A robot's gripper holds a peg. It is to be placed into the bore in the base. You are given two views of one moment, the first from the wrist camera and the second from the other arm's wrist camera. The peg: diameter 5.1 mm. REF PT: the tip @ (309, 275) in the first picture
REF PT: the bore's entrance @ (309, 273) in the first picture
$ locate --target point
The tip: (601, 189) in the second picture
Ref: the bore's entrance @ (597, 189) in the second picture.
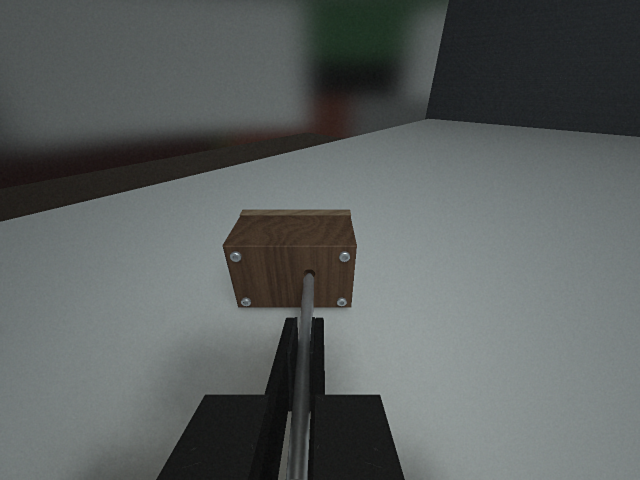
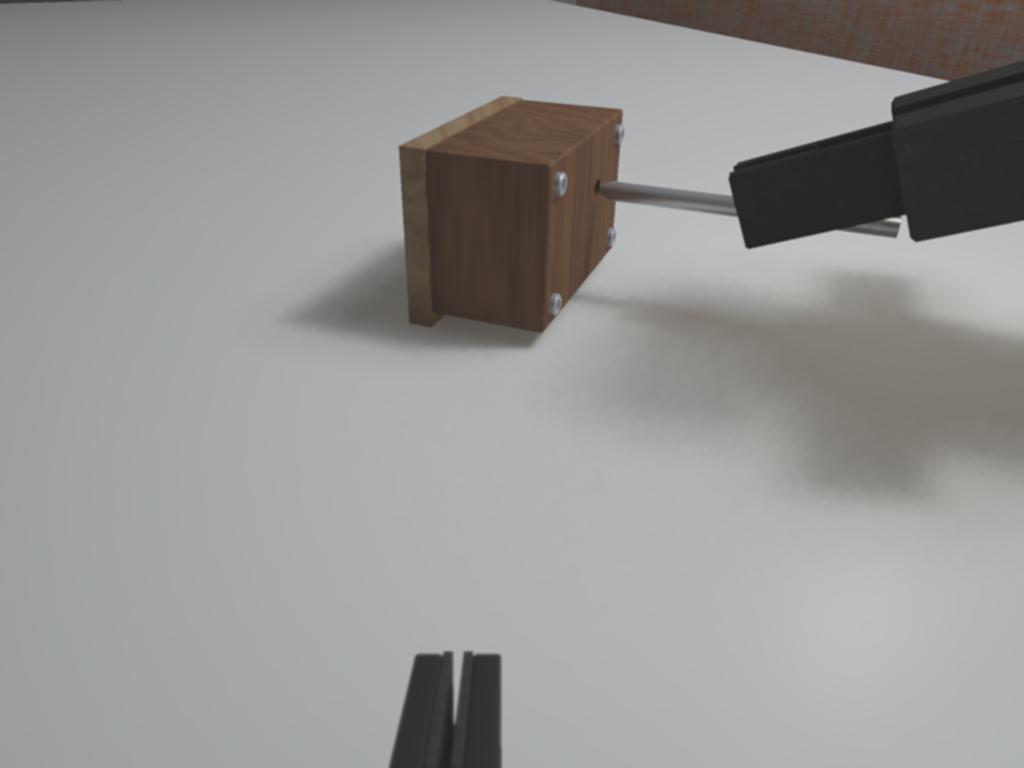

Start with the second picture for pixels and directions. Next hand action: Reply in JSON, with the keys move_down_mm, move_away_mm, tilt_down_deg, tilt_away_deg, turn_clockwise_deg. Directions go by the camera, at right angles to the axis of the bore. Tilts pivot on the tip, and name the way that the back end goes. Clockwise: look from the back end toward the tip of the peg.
{"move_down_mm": 0.1, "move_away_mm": 0.1, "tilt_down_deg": 0, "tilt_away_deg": 0, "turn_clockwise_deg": 0}
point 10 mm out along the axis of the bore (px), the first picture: (308, 288)
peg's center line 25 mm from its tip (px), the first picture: (306, 317)
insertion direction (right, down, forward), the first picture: [0.00, -0.53, 0.85]
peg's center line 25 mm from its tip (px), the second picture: (696, 201)
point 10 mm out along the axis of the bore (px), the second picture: (634, 194)
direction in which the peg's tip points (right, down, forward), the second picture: [-0.93, -0.20, 0.31]
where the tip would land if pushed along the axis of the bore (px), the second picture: (597, 189)
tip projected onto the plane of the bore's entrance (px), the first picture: (309, 273)
